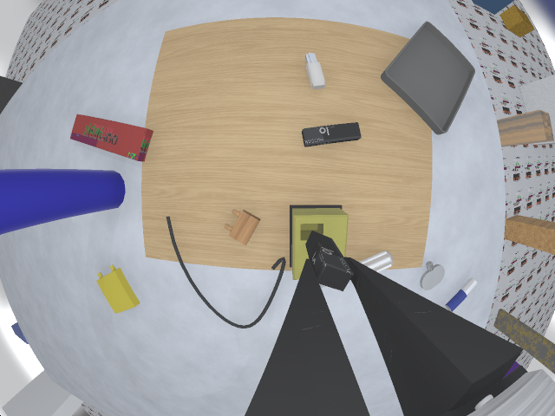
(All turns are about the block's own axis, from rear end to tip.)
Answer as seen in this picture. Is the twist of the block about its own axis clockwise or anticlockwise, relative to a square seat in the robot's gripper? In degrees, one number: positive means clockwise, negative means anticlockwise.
23
